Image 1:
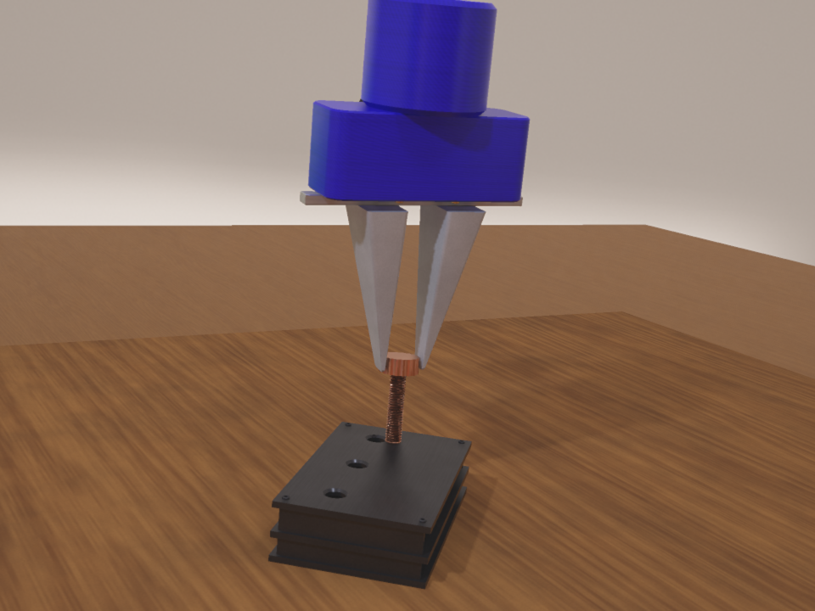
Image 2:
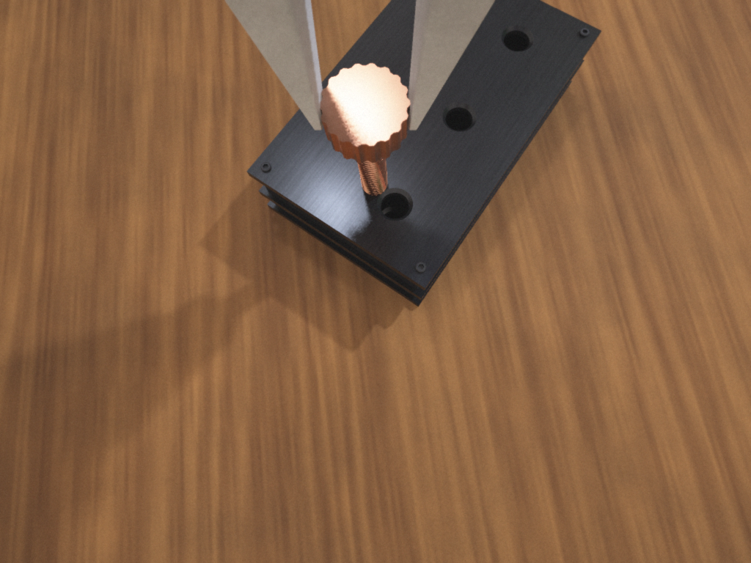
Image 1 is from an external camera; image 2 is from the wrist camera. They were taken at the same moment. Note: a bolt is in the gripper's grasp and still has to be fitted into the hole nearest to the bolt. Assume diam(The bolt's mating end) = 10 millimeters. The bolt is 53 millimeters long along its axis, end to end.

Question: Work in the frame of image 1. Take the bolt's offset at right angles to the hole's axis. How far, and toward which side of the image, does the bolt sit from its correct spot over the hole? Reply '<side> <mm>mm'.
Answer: right 10.3mm
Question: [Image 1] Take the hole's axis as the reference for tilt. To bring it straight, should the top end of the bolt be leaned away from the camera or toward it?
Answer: Lean it 5 degrees toward the camera.
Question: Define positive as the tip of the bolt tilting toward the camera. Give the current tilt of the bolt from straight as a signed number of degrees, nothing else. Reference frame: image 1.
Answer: 5
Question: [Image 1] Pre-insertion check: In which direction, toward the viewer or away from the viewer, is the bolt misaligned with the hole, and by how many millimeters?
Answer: Toward the viewer, 4.5 mm
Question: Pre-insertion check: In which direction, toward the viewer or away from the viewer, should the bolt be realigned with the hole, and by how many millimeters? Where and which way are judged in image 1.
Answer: Away from the viewer, 4.5 mm
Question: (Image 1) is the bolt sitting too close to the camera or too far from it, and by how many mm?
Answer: too close to the camera, 4.5 mm
